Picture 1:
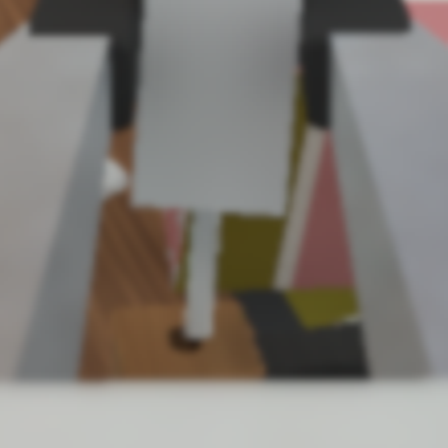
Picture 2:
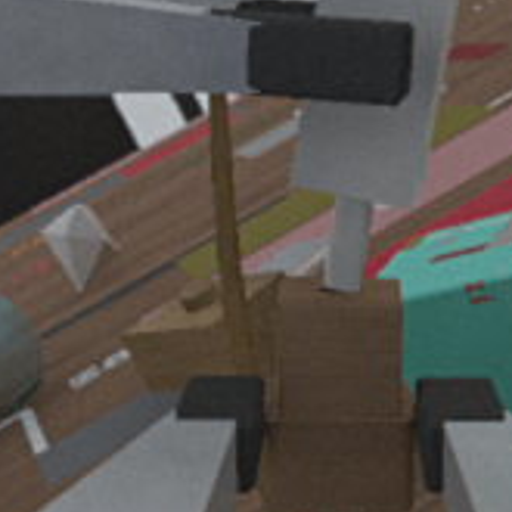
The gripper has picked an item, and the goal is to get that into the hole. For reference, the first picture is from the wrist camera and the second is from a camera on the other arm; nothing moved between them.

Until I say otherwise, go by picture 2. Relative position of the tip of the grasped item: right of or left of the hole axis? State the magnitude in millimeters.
0.0 mm
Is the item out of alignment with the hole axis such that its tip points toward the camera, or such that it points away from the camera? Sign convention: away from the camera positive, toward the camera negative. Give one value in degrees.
+5.7
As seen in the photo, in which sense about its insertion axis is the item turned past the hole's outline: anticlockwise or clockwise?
clockwise
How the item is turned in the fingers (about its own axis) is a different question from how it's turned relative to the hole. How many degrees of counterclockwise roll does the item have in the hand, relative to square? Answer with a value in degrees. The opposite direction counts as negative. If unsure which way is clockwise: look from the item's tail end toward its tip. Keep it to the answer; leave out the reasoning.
+0.4
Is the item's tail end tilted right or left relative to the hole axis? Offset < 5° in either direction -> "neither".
Right
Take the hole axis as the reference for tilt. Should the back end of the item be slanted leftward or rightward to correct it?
It should be slanted leftward.
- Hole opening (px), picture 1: (185, 338)
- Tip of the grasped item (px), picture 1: (197, 331)
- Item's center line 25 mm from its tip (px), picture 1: (218, 39)
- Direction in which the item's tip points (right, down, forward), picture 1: [-0.07, 0.99, 0.11]
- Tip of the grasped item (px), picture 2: (340, 287)
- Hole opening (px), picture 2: (340, 289)
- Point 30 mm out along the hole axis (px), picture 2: (340, 7)
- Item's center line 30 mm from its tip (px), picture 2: (388, 10)
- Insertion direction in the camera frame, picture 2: [0.00, 0.94, 0.33]
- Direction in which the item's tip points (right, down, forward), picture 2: [-0.16, 0.89, 0.42]
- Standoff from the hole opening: 0.5 mm
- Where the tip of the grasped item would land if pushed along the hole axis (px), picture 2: (340, 291)
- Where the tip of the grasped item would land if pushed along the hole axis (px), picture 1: (197, 337)
